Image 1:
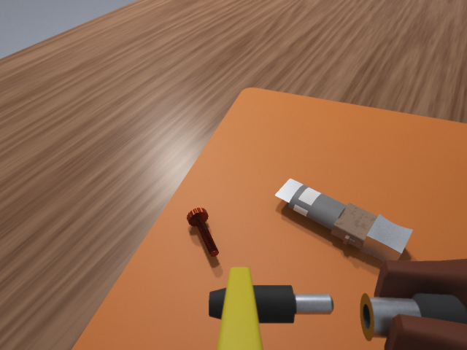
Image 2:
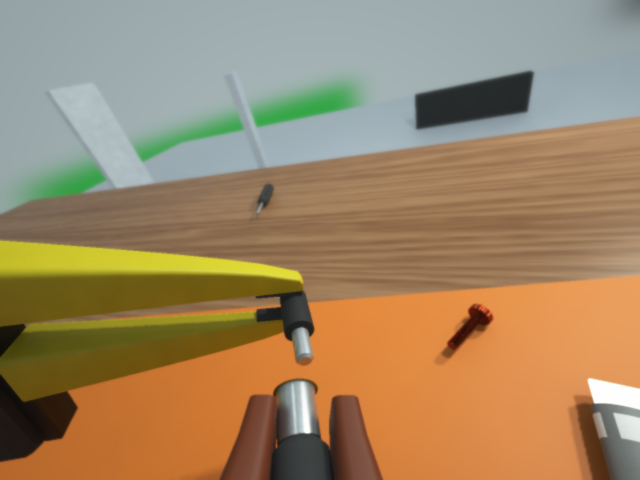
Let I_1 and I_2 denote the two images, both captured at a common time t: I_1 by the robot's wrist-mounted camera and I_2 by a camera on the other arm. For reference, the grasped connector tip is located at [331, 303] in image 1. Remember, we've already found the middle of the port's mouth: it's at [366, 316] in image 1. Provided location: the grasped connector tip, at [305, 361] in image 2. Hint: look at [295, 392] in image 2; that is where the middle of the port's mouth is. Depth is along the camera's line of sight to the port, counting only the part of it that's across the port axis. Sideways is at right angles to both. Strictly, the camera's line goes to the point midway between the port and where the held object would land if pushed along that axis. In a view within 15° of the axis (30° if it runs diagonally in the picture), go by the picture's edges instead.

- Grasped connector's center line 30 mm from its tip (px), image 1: [222, 303]
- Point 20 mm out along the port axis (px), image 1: [290, 312]
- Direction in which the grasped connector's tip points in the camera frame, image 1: [1.00, 0.00, 0.00]
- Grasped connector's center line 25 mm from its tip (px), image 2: [293, 301]
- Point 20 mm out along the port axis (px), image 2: [290, 331]
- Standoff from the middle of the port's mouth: 0.86 cm
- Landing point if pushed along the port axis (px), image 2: [308, 390]
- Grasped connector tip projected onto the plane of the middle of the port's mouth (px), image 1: [363, 305]
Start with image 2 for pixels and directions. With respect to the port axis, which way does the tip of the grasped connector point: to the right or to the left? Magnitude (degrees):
Right, 4 degrees
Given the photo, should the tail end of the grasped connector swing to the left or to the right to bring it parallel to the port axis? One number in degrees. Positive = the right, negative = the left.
4
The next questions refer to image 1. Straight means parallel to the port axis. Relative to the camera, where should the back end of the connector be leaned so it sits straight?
Away from the camera
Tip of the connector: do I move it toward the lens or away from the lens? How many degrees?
Toward the lens, 2°
